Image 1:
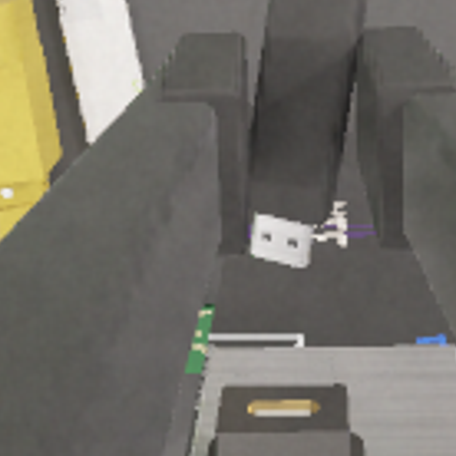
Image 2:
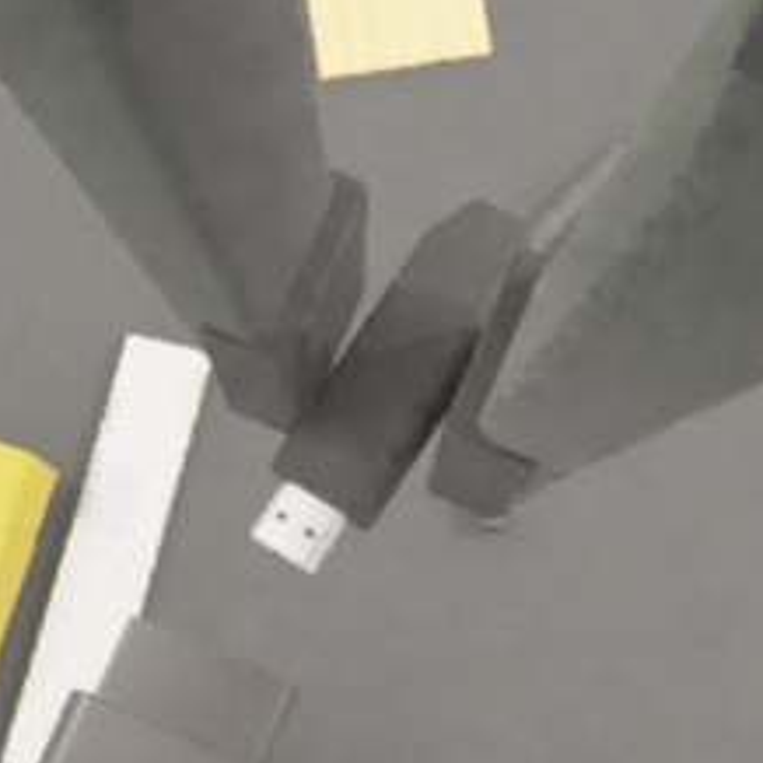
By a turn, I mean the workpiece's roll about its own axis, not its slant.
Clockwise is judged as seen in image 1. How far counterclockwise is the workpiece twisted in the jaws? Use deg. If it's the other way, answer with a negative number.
-16
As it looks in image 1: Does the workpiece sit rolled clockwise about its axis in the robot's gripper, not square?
yes
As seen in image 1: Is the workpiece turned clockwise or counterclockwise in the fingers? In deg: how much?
16° clockwise
